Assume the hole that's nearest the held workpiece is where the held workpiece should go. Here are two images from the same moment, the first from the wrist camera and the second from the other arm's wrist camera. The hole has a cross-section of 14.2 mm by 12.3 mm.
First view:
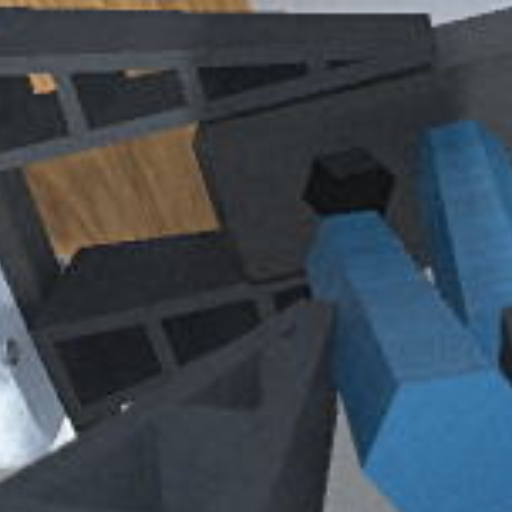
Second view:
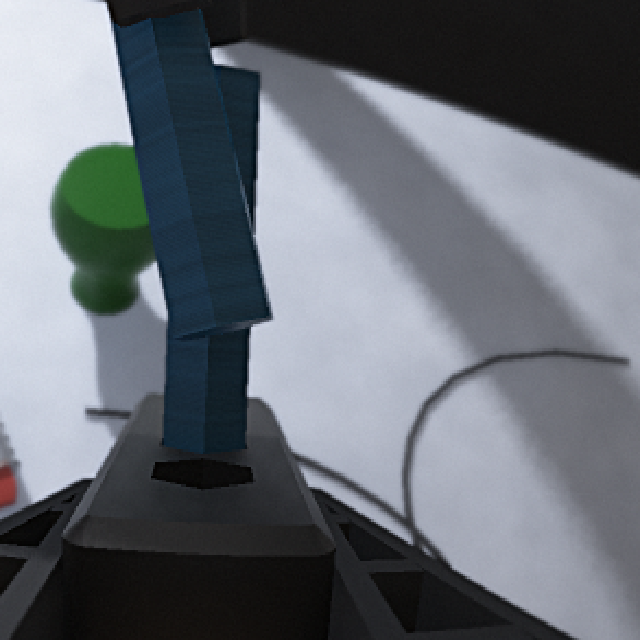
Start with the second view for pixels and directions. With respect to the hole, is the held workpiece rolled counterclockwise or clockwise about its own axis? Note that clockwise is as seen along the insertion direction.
clockwise

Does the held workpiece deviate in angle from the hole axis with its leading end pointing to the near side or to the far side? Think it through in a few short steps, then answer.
If it were straight, the held workpiece would be seen about 86° from end-on
It's seen about 94° from end-on
Its rear end leans 94 - 86 = 8° to the far side, so its leading end points to the near side
Answer: near side

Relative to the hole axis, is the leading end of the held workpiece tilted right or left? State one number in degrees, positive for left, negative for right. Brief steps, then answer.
Leading end at x=225, y=329
30 mm back along its center line: x=175, y=100
If it were straight, that would be at x=235, y=84
The difference has a component of 60.4 px left
At about 7.89 px/mm, that's 60.4 / 7.89 = 7.7 mm
Its rear end leans asin(7.7 / 30) = 15° that way, so its leading end points right
Answer: -15

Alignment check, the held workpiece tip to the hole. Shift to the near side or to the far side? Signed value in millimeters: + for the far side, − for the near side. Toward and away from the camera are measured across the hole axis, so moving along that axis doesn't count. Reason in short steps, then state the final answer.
The second view: leading end at x=225, y=329, hole at x=202, y=472
The first view: leading end at x=355, y=256, hole at x=349, y=188
Let g be the gap along the axis, d the offset away from the second view's camera, and s the offset to the right in the second view
s ≈ 1.9 mm
In the second view it looks 17.2 mm out along the axis: 0.96 g + 0.27 d = 17.2
In the first view it looks 0.6 mm across the axis (right is positive): 0.97 d + 0.23 s = 0.6
Solving: g = 17.9 mm, d = 0.2 mm
Answer: -0.2

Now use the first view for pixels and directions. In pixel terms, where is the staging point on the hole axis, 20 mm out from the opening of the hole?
x=350, y=251

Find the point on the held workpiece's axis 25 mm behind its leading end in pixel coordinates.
x=377, y=299

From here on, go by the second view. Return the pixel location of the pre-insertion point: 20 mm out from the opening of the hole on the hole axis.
x=209, y=311

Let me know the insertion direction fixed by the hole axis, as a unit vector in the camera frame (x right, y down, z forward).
[-0.04, 1.00, -0.05]

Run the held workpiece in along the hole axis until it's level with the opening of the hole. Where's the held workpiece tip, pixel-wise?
x=218, y=473

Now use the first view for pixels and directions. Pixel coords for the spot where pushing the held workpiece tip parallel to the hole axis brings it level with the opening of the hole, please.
x=353, y=200

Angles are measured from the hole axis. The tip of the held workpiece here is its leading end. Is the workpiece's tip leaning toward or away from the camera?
It's leaning away from the camera.

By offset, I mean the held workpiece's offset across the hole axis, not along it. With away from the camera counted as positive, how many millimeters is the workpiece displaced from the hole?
1.9 mm
